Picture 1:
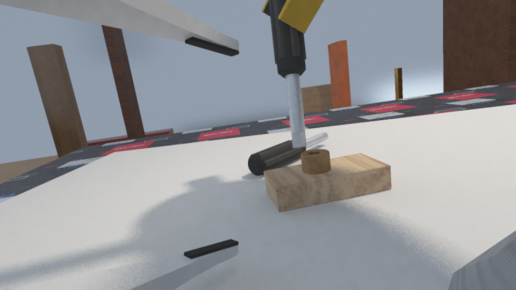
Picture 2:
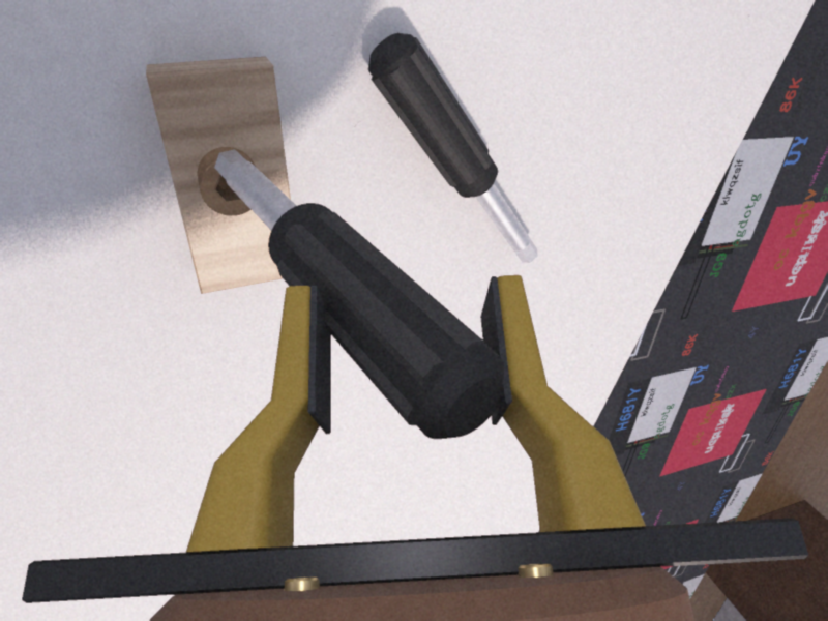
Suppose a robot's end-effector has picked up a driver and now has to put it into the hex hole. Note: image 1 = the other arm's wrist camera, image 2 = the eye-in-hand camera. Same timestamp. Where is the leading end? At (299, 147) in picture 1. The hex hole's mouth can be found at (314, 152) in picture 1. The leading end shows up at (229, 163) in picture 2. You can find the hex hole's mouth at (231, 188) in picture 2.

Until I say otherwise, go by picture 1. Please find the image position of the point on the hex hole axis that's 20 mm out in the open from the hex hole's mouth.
(311, 123)

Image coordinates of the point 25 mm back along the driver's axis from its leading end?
(295, 110)

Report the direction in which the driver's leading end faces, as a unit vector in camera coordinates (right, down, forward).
[0.10, 0.99, -0.04]

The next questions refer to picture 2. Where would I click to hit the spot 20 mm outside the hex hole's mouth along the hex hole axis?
(239, 213)

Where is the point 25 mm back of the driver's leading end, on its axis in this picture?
(262, 196)

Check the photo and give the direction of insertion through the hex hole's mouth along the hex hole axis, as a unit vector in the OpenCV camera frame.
[-0.36, -0.52, 0.77]

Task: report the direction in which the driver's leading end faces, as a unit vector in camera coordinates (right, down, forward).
[-0.57, -0.52, 0.64]

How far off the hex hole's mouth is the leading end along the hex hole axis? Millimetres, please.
5.0 mm

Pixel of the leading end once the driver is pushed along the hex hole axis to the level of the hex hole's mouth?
(227, 158)

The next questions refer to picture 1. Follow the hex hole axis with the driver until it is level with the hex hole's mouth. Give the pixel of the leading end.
(300, 154)

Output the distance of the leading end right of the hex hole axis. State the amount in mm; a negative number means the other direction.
-9.4

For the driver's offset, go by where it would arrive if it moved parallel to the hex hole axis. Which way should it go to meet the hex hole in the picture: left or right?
Right

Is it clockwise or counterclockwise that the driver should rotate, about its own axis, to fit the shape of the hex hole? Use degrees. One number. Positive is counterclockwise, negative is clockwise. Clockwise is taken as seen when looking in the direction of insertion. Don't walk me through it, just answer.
-2

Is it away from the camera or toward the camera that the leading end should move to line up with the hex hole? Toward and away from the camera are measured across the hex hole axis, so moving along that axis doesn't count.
Away

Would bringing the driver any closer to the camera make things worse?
Yes

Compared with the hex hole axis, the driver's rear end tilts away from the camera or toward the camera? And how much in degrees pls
Away, 14°

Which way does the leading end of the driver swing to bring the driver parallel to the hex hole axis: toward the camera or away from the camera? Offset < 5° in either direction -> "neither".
Away

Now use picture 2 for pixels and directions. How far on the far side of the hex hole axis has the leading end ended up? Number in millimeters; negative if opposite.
-9.7

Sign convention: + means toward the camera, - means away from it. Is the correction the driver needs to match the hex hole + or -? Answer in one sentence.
The correction is -.
